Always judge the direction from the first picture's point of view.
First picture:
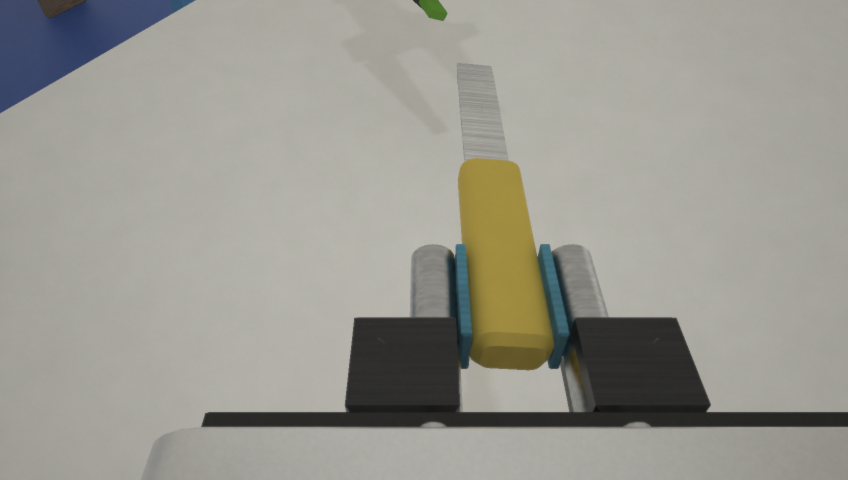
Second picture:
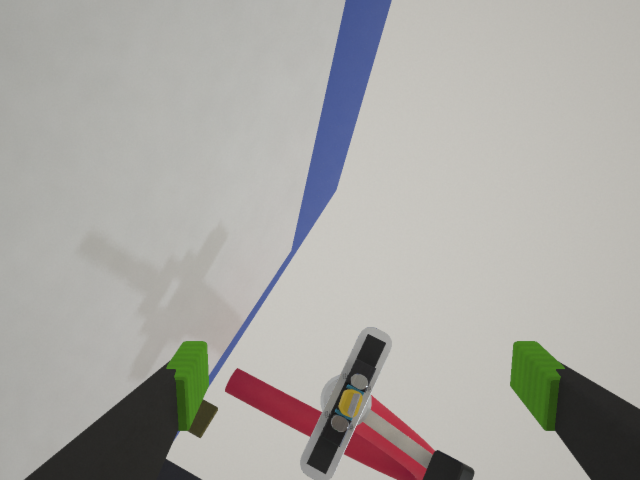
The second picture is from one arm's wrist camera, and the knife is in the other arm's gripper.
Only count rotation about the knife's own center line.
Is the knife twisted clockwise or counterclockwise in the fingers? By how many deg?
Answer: Clockwise, 6°
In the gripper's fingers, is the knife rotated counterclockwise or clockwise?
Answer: Clockwise
